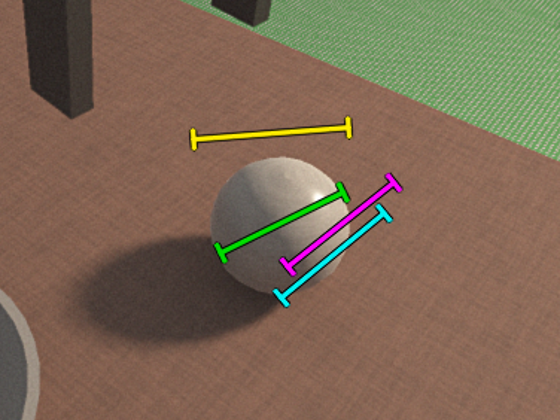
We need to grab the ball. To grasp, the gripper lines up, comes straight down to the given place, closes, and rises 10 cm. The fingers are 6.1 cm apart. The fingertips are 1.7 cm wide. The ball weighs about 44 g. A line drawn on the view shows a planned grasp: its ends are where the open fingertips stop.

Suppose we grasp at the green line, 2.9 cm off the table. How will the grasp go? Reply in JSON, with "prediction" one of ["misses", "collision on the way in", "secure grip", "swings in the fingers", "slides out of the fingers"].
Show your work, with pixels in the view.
Open fingertips: (220, 252) and (343, 192)
Way in: clear.
The fingers overlap it by 2.3 cm from their tips.
Width at the pads: 5.1 cm
Once gripped, the pads press on it about 10° from head-on.
Weight: about 44 g
Center of mass: (278, 225), 0.2 cm horizontally from the middle of where it's gripped
The pads can hold that.
Answer: {"prediction": "secure grip"}
